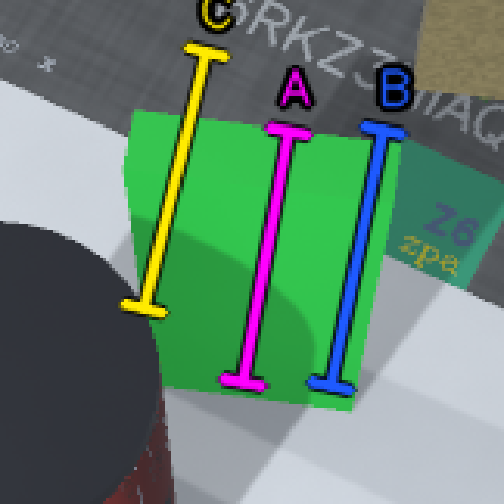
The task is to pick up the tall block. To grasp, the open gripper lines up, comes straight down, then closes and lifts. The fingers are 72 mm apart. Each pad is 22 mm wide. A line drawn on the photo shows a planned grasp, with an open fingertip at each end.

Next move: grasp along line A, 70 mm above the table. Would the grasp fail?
No
